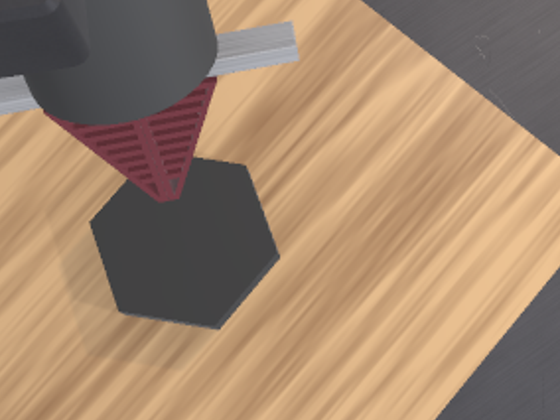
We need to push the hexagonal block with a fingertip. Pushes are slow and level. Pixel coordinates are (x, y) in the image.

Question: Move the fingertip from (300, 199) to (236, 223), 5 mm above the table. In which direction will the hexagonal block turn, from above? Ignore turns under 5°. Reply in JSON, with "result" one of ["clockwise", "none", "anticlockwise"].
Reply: {"result": "none"}
